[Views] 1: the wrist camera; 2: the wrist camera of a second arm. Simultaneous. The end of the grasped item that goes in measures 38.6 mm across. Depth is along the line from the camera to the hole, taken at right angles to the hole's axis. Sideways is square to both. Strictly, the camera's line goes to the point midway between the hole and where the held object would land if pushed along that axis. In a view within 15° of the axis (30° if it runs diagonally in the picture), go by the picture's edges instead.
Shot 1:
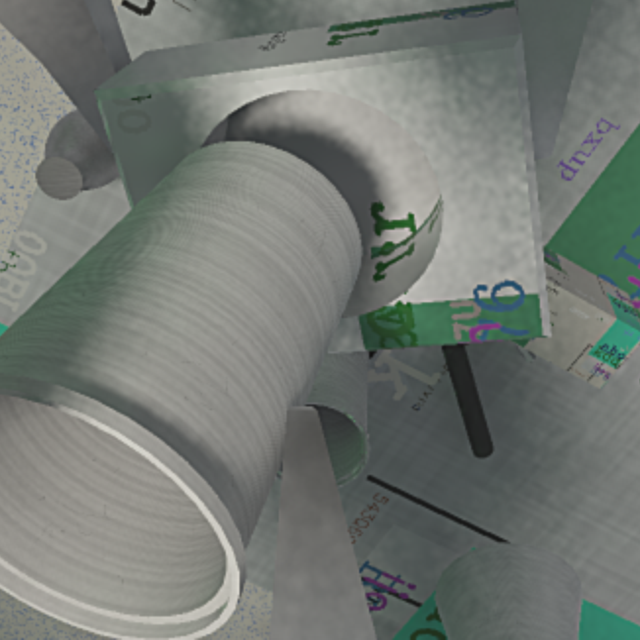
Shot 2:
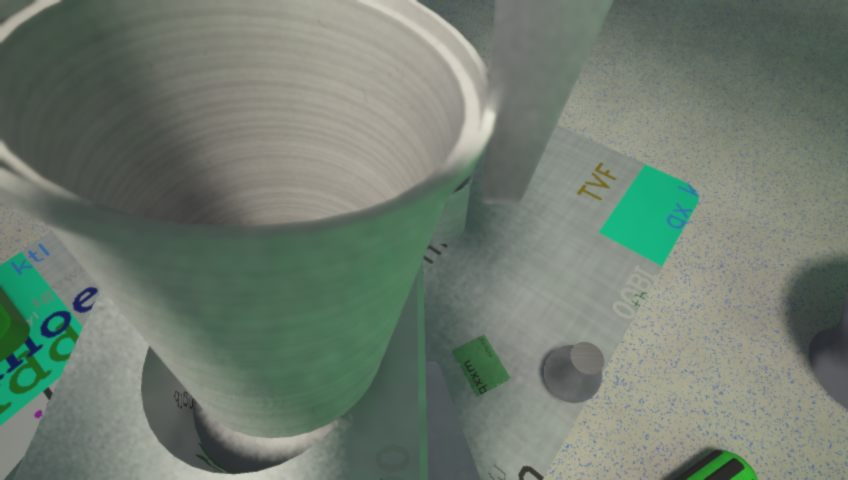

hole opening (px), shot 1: [314, 211]
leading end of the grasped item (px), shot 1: [260, 234]
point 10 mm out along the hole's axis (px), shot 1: [304, 237]
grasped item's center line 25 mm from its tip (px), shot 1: [199, 324]
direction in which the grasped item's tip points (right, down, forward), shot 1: [0.26, -0.50, 0.83]
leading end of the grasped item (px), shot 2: [289, 337]
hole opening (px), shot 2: [259, 348]
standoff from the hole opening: 8 mm
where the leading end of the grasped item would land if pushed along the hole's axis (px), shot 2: [298, 349]
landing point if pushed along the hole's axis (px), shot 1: [270, 214]

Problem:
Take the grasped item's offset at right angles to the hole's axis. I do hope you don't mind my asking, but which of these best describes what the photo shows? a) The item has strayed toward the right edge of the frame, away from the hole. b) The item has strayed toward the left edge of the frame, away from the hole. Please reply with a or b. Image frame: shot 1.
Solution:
b

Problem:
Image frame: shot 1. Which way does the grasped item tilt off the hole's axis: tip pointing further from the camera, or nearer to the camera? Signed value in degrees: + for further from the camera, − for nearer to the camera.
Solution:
-10

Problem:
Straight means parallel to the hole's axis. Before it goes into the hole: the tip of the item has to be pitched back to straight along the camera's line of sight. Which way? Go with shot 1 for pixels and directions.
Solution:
Away from the lens

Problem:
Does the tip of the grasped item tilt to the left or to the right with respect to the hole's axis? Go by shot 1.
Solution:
right

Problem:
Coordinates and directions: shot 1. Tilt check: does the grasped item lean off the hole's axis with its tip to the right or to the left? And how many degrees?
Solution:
6° right

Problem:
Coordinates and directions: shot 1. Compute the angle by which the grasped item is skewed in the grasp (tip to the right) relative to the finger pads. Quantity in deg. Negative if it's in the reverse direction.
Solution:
15

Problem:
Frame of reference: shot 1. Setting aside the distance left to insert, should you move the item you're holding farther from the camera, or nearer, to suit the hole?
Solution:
Nearer

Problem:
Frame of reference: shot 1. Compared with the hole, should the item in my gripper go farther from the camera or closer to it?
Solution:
It should go closer to the camera.

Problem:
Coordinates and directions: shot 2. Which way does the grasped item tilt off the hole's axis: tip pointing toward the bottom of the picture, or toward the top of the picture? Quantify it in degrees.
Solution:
5° down

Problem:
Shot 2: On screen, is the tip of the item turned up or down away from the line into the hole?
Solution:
down

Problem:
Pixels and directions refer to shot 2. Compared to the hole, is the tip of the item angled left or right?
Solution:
Left.

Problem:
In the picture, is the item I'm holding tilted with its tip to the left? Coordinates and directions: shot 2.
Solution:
Yes

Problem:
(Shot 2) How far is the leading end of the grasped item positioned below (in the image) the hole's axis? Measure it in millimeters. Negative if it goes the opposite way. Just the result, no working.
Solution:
0
